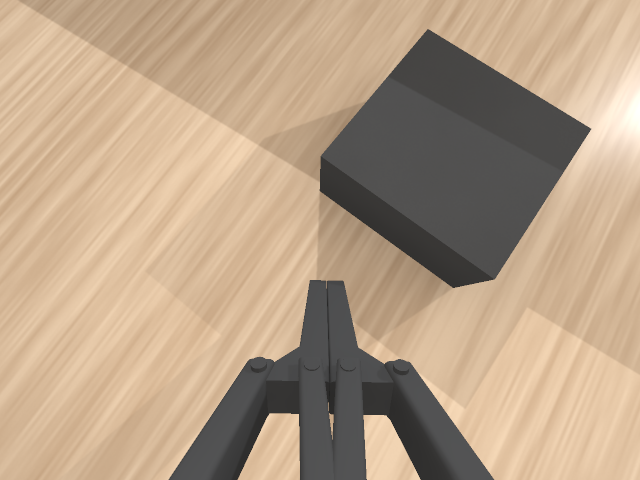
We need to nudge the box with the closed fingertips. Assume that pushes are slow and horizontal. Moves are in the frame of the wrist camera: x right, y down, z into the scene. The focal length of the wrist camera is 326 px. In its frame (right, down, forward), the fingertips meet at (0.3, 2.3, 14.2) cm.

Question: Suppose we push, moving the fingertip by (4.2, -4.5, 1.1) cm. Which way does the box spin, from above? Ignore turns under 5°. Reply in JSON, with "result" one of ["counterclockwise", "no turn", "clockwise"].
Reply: {"result": "no turn"}

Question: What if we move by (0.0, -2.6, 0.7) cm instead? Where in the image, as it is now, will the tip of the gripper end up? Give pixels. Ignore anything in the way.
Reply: (326, 234)

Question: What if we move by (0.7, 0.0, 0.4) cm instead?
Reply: (342, 291)

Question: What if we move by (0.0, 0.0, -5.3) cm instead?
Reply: (330, 324)

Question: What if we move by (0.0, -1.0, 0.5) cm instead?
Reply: (326, 268)

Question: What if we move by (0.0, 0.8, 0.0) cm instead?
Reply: (326, 312)
